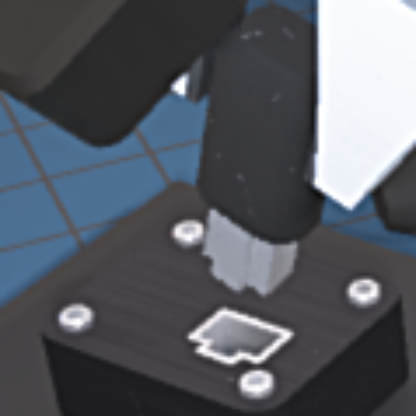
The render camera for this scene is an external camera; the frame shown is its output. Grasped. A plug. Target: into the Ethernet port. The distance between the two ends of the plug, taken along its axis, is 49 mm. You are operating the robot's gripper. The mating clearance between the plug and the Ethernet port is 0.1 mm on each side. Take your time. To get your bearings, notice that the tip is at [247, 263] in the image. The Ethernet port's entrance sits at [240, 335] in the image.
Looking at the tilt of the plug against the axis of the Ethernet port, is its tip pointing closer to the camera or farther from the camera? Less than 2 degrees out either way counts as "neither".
Farther
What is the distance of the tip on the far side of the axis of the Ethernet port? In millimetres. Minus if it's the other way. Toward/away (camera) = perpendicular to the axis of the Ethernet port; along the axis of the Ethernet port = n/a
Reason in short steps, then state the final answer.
Tip at [247, 263], Ethernet port at [240, 335]
Gap along the axis ≈ 14.7 mm
Pushed straight in, it lands at [260, 342]
Its miss has a component of 9.0 px closer to the camera
Scale that way ≈ 3.72 px/mm
Offset = 9.0 / 3.72 = 2.4 mm
So: -2.4
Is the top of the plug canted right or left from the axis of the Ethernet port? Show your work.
Tip at [247, 263]
30 mm back along its center line: [271, 131]
If it were straight, that would be at [219, 88]
The difference has a component of 44.1 px right
At about 7.18 px/mm, that's 44.1 / 7.18 = 6.1 mm
Its top leans asin(6.1 / 30) = 12° that way, so its tip points left
So: Right
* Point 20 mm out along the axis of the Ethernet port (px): [222, 227]
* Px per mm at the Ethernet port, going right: 6.5
